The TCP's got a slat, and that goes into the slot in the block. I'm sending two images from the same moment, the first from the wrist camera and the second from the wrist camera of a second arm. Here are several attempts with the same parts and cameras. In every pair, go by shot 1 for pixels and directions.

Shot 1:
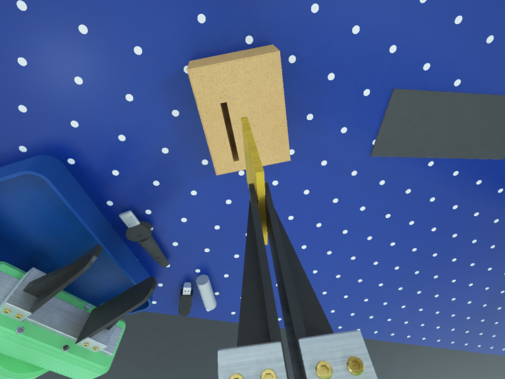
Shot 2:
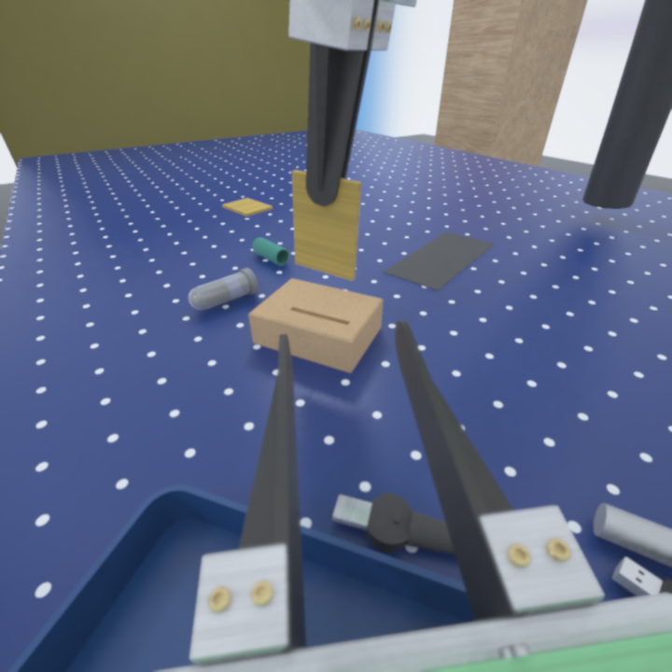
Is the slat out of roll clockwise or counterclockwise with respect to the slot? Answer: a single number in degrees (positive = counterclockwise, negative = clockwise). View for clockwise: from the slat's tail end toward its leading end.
-5.3
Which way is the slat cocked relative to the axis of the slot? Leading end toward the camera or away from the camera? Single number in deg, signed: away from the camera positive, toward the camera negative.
-1.9
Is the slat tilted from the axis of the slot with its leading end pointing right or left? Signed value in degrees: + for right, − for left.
-1.0
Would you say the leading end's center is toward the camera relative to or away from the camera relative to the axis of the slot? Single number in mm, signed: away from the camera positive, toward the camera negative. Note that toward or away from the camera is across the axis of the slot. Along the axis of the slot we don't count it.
-0.2
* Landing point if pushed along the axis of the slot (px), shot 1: (242, 131)

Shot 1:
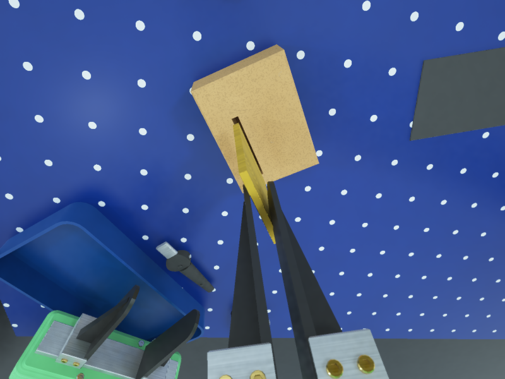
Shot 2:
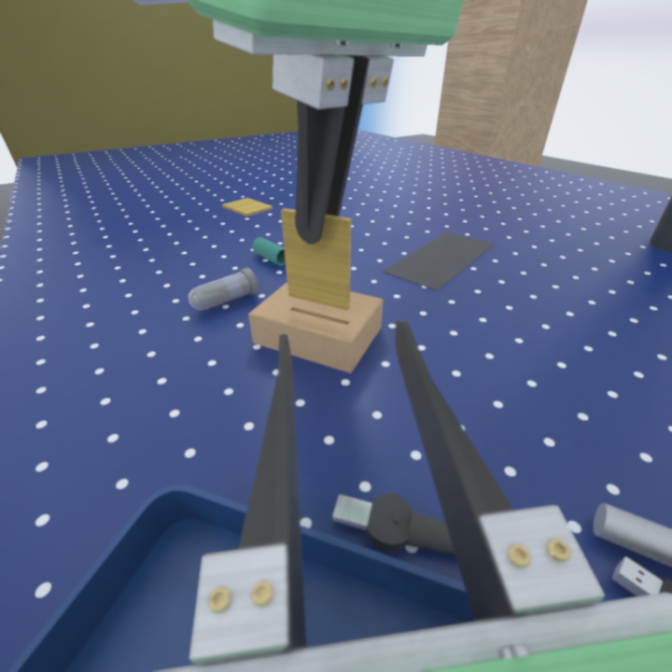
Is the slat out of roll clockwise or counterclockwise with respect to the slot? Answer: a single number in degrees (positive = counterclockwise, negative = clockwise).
0.0
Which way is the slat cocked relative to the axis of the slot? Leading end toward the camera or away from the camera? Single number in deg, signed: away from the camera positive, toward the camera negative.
0.2
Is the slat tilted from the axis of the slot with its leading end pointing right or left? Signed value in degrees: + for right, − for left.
-0.3
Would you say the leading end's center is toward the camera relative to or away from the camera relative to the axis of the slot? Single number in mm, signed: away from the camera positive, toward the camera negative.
-0.2
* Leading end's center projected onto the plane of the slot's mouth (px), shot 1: (248, 147)

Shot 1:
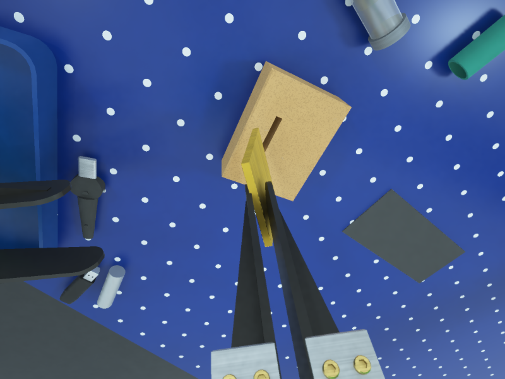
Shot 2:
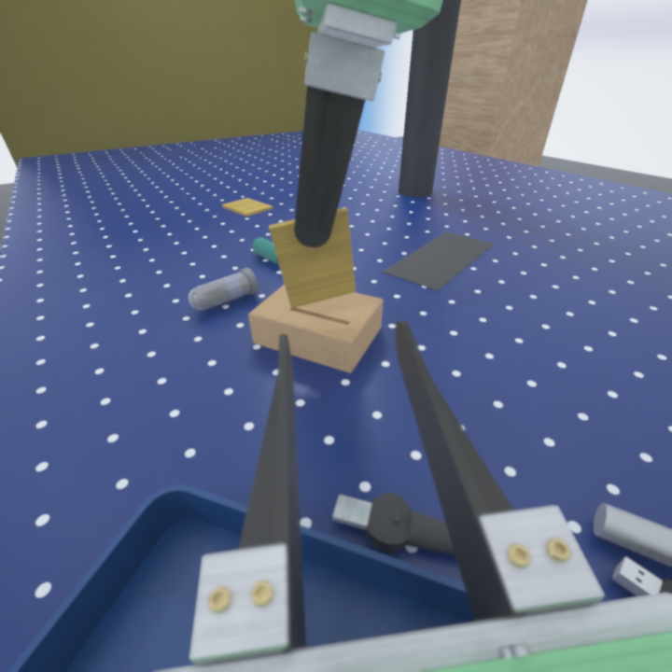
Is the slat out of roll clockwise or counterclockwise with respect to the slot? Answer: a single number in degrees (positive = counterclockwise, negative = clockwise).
39.4
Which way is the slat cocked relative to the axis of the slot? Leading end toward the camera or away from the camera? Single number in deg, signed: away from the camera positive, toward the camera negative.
9.0
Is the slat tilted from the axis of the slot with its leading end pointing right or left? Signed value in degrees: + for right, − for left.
8.4
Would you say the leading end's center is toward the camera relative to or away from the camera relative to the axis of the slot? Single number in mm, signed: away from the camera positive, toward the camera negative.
2.5
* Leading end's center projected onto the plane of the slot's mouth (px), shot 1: (261, 152)

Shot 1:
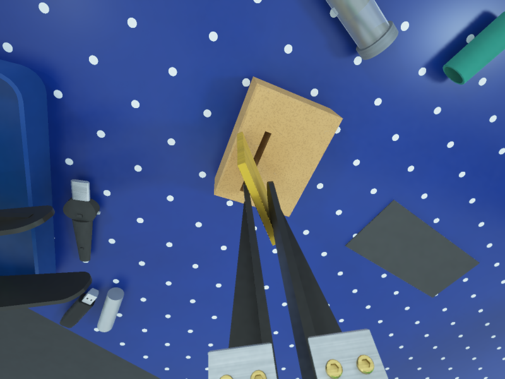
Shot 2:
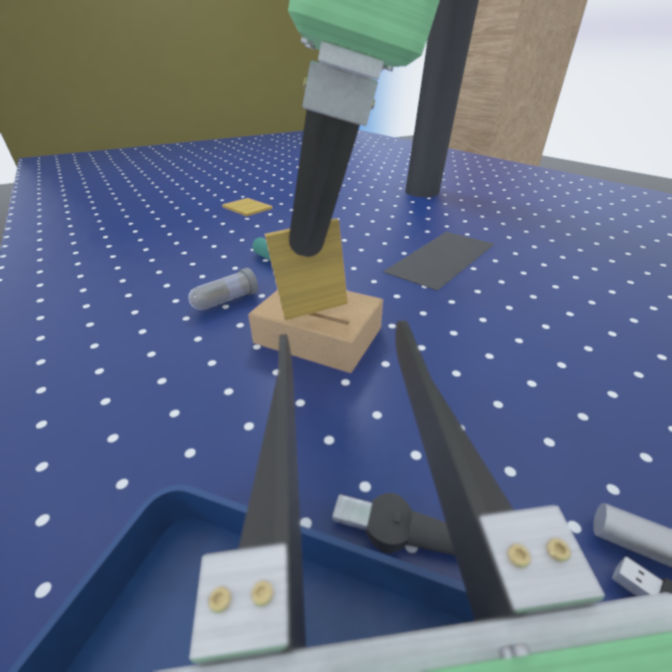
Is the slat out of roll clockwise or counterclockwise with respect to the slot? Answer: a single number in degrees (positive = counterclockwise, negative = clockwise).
42.9
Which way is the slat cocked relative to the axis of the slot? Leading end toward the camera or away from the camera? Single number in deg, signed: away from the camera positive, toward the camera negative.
6.0
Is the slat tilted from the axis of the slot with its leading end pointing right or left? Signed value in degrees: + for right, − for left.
0.7
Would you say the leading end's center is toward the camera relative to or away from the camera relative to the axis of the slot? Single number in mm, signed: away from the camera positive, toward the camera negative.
-1.8
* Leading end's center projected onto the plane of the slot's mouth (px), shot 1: (252, 161)
